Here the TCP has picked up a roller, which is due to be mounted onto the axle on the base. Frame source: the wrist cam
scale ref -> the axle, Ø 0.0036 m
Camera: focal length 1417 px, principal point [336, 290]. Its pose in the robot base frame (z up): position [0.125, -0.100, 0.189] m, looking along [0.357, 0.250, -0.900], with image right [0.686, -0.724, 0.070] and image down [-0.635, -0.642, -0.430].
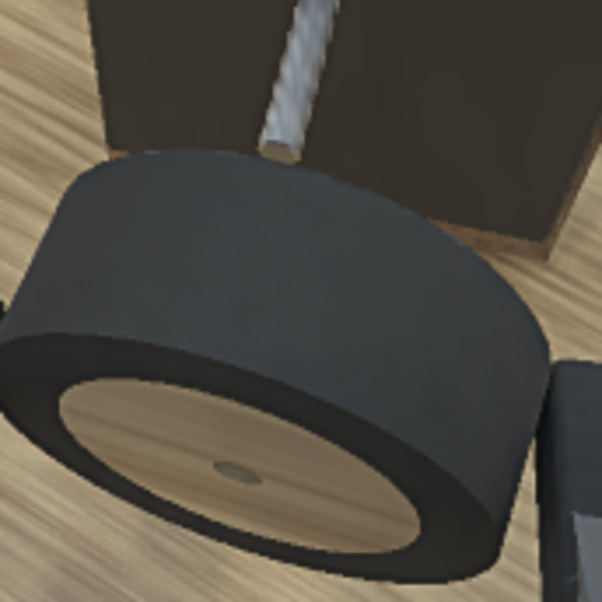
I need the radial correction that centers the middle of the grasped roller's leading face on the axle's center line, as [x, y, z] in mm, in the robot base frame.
[-2.6, 4.2, -0.5]
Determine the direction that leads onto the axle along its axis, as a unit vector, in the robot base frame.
[0.85, 0.52, 0.00]
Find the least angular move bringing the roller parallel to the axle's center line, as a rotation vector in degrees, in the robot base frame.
[0, 0, 6]
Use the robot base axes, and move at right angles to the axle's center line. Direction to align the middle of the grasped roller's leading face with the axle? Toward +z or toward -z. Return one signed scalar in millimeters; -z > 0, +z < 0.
0.5
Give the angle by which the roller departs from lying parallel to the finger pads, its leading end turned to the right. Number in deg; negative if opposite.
12
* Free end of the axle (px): [278, 155]
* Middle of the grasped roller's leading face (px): [303, 297]
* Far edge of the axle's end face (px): [275, 165]
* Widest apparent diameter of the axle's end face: 43 px
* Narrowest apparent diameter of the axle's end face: 22 px
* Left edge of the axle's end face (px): [257, 149]
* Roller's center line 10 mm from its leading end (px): [261, 408]
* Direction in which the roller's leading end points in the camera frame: [0.31, -0.84, 0.44]
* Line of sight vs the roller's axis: 65°
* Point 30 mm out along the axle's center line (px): [188, 490]
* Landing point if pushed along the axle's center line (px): [335, 164]
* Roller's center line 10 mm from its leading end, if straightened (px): [275, 412]
